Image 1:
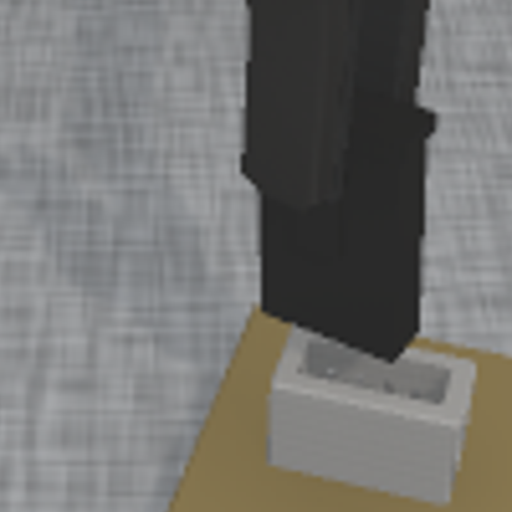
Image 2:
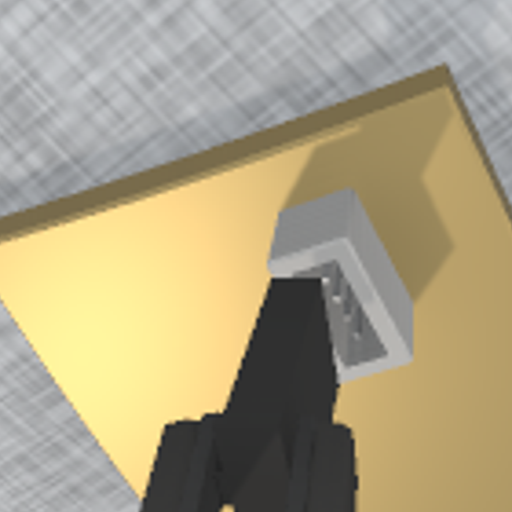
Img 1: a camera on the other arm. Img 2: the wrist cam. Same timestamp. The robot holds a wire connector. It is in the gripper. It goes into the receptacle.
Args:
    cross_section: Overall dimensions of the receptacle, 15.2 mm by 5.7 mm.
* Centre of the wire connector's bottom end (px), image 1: [339, 324]
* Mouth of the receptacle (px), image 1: [374, 371]
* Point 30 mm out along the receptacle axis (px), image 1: [402, 133]
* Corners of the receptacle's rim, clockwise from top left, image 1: [309, 338], [452, 368], [442, 405], [296, 373]
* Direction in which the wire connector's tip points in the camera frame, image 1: [0.08, 0.76, 0.64]
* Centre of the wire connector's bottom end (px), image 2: [306, 332]
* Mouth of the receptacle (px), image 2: [340, 316]
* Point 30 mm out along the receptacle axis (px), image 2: [320, 494]
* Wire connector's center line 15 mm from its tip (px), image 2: [283, 414]
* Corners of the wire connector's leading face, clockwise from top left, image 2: [271, 277], [321, 276], [339, 384], [292, 385]
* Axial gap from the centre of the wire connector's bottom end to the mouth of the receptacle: 0.71 cm
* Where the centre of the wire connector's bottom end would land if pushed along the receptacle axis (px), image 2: [311, 296]
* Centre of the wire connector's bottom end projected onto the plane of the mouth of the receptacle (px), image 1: [334, 375]

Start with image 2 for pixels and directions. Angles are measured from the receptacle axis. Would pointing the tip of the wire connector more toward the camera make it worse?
No

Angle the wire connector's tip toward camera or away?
toward

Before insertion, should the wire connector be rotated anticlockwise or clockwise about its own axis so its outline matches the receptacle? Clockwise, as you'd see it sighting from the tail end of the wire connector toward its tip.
Anticlockwise

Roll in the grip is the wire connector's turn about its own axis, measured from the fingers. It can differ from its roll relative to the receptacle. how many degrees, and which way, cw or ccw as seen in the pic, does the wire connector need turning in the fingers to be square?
4° cw

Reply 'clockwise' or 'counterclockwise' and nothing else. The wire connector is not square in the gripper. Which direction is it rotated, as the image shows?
counterclockwise

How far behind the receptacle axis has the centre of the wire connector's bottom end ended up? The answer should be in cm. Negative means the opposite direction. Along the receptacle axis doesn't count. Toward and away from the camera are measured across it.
-0.22

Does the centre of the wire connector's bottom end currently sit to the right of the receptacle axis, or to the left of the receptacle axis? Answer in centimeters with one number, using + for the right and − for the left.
-0.36

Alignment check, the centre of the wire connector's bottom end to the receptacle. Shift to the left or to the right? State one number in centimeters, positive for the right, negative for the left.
0.36

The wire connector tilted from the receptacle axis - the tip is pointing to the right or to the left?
Right

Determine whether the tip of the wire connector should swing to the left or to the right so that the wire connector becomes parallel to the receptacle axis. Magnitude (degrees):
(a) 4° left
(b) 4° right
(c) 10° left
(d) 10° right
a

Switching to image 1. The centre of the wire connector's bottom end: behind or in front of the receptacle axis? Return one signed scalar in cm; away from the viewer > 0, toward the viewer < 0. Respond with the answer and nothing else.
-0.14

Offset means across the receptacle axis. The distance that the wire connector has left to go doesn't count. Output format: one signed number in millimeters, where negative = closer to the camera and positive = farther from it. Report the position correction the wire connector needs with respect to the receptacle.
1.4
